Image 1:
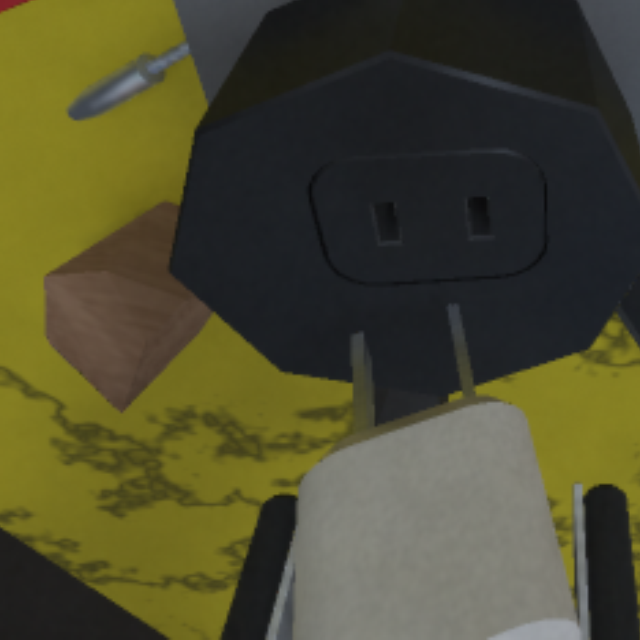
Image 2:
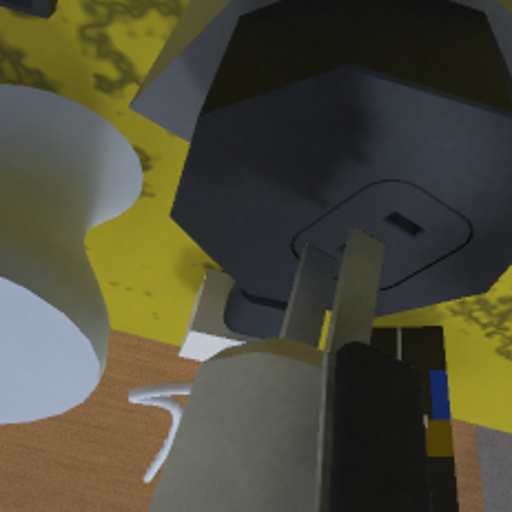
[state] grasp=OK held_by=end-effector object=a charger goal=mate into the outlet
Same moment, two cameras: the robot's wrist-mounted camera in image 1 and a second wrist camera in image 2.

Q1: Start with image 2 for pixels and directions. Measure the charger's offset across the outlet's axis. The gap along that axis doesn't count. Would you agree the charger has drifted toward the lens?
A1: Yes

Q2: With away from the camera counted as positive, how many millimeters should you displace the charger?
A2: 10.8 mm

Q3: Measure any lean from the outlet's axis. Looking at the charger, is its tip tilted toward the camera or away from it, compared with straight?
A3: toward

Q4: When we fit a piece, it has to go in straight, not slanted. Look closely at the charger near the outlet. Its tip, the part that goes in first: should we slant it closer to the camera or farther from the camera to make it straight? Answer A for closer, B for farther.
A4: B

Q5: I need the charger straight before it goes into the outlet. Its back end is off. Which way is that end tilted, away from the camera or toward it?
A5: Away from the camera.

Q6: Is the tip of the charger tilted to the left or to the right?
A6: The tip is tilted to the right.

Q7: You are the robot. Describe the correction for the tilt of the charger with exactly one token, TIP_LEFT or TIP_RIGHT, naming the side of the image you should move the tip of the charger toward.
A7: TIP_LEFT

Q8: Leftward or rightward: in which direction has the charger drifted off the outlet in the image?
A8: Leftward

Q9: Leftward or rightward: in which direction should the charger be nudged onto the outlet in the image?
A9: Rightward
